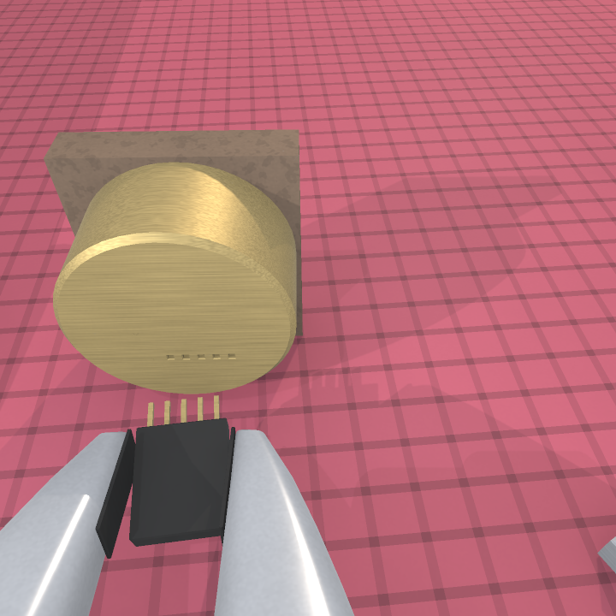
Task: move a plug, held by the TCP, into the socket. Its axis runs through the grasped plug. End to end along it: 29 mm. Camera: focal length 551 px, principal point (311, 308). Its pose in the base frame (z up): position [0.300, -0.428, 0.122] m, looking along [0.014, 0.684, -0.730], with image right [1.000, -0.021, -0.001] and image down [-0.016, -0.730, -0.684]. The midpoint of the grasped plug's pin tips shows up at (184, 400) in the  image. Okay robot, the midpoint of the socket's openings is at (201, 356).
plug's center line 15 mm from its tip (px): (183, 466)
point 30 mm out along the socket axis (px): (183, 480)
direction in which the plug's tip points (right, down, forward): [-0.13, -0.80, 0.59]

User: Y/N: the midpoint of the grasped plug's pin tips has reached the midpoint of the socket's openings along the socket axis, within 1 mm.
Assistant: no
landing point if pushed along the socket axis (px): (190, 360)

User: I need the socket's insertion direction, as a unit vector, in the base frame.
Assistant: [0.00, 1.00, 0.00]

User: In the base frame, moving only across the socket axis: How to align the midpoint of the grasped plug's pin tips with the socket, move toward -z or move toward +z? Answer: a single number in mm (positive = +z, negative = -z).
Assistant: 1.3

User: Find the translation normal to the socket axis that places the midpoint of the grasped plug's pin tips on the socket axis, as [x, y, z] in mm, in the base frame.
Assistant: [2.7, 0.0, 1.3]

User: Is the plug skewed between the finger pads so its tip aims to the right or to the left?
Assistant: left

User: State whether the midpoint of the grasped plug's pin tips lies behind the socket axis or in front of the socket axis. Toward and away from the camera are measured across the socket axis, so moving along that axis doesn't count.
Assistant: behind

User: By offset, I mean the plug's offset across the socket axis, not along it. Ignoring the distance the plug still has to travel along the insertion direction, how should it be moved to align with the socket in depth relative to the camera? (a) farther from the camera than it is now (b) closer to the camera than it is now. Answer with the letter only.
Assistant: b

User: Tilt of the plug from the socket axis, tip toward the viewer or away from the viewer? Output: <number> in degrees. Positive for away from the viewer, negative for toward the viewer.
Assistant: -5

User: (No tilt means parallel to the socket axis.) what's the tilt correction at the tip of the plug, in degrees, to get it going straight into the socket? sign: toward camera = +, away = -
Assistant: -5°

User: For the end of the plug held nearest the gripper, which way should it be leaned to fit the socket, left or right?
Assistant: left

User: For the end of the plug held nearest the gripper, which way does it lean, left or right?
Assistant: right

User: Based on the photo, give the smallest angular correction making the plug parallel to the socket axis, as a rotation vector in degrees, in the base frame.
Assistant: [-6, 0, -6]
